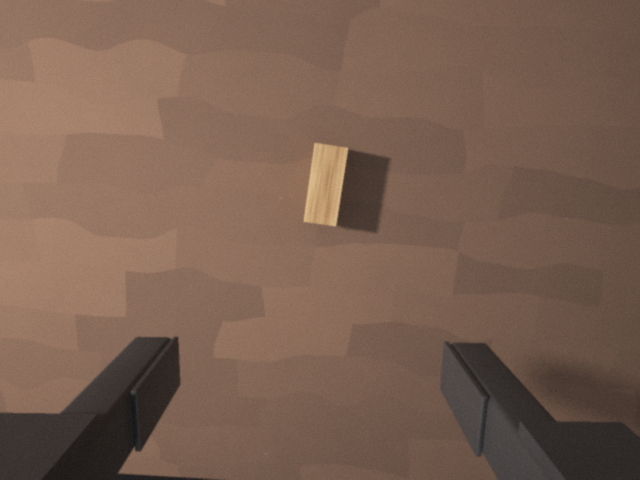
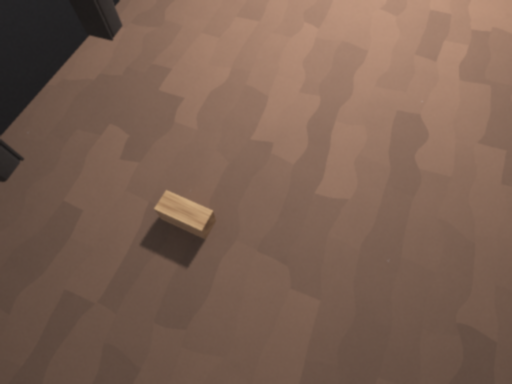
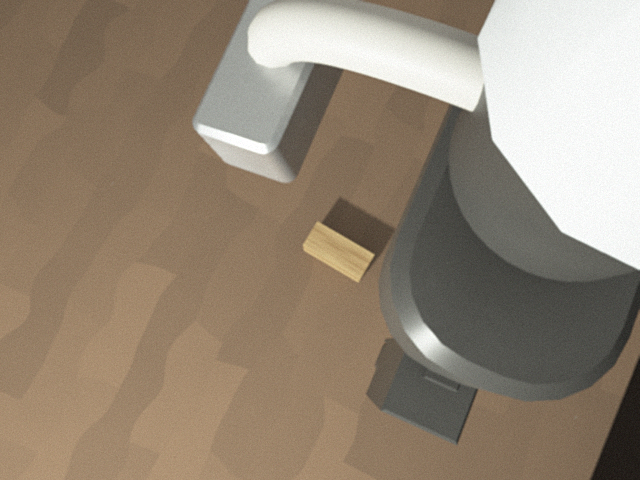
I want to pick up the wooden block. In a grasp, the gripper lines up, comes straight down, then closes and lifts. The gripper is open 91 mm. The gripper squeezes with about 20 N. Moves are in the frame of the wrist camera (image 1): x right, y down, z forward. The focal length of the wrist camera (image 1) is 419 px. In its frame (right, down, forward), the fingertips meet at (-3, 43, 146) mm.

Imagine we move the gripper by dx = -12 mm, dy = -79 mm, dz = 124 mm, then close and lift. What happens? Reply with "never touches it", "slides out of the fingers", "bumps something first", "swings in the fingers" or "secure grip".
secure grip

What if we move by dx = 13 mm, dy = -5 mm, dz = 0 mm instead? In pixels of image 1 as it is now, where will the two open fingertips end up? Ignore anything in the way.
(217, 347) and (478, 352)
